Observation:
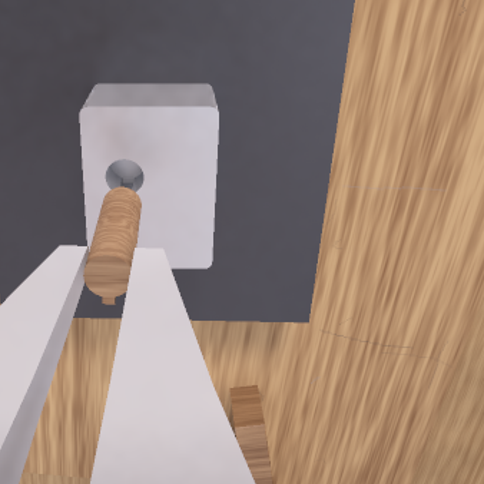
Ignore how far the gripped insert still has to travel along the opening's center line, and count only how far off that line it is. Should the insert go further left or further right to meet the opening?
left

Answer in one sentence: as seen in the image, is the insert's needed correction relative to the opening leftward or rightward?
Its needed correction is leftward.

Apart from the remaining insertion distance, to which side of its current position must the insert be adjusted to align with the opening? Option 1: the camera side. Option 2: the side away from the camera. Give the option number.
2

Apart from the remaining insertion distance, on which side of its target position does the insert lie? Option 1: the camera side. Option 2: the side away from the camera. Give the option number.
1

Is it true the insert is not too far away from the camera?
Yes
